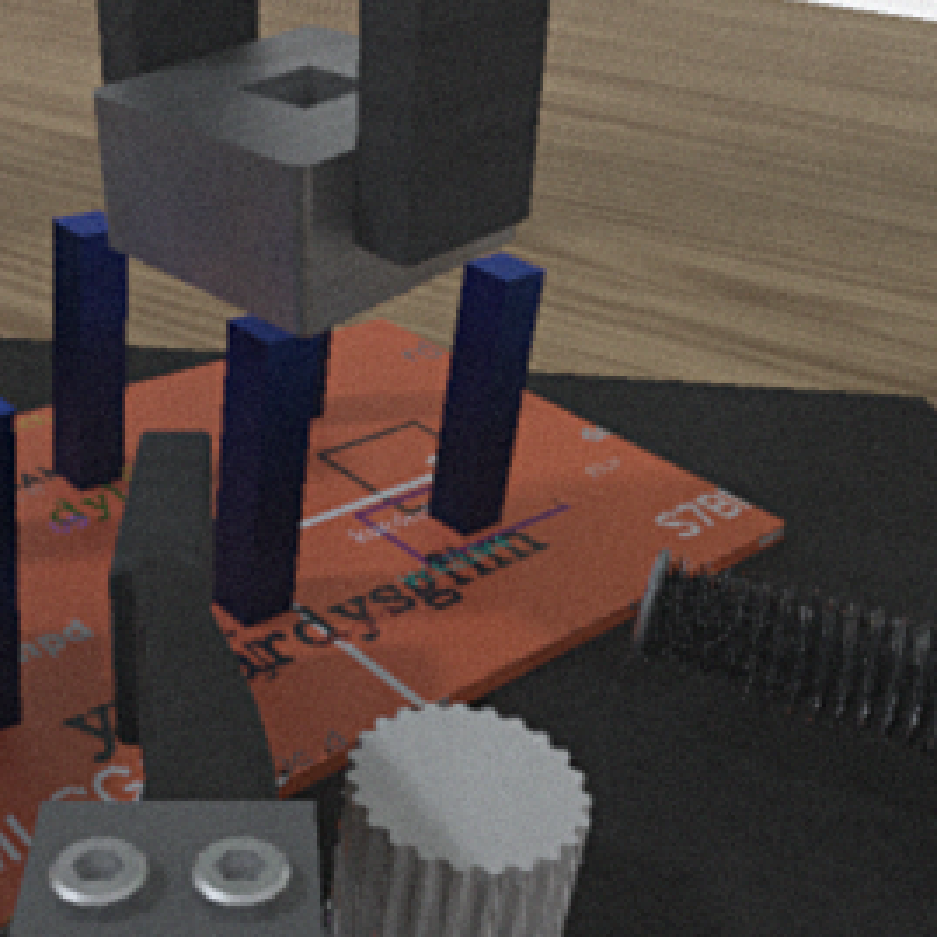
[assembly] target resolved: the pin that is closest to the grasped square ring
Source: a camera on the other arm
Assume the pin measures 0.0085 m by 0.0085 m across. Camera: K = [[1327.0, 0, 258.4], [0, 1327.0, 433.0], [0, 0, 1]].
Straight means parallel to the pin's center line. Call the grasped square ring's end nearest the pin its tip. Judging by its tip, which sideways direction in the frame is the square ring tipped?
Right
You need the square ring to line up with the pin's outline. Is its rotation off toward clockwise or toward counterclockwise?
It's off toward counterclockwise.
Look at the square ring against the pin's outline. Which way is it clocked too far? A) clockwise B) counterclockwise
B
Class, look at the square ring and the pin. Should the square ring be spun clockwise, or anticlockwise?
clockwise
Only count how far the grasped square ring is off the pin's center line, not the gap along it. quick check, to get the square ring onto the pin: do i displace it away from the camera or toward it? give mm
toward the camera, 3.1 mm
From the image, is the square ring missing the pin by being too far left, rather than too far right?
No
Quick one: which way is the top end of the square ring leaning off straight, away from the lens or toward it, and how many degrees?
Toward the lens, 5°
